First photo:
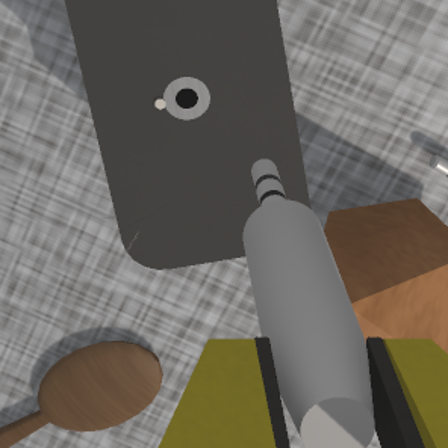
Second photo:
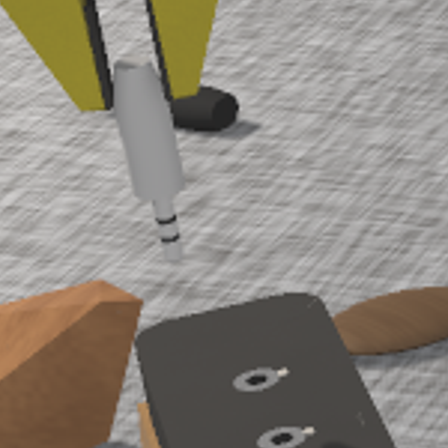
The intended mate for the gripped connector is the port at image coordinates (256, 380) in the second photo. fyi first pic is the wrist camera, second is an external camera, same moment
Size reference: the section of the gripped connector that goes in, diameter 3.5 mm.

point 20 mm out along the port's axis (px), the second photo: (237, 279)
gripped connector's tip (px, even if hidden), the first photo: (263, 168)
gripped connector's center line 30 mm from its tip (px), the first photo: (315, 351)
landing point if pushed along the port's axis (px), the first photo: (239, 76)
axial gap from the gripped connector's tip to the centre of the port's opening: 27.5 mm
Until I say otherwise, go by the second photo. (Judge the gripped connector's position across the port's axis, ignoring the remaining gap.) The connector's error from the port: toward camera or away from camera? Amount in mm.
Toward camera, 3.3 mm.
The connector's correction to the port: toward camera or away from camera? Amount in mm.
Away from camera, 3.3 mm.
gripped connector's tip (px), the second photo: (175, 259)
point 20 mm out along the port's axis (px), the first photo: (191, 164)
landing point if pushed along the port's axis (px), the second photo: (203, 398)
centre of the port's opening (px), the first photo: (186, 98)
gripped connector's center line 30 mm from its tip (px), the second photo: (140, 102)
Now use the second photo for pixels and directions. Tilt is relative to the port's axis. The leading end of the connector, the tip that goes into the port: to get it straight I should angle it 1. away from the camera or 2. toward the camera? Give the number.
2
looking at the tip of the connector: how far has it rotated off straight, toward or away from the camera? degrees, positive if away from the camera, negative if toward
+3°
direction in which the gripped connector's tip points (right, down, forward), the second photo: [0.15, 0.85, 0.50]
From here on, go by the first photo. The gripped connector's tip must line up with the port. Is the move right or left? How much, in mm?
left, 10.1 mm
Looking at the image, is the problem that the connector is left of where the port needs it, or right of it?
It's right of it.
